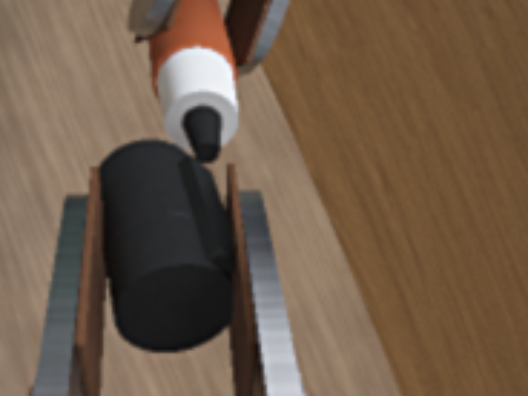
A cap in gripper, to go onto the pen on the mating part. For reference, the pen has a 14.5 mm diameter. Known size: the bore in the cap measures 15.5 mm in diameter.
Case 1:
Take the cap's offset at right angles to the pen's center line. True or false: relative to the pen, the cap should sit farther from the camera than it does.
False

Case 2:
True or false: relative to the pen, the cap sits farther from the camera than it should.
True

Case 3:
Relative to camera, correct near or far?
Near

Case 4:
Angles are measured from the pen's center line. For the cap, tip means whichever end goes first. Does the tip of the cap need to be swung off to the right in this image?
Yes.

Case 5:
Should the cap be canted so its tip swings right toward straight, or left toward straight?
Right

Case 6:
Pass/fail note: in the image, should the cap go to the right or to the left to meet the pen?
To the right
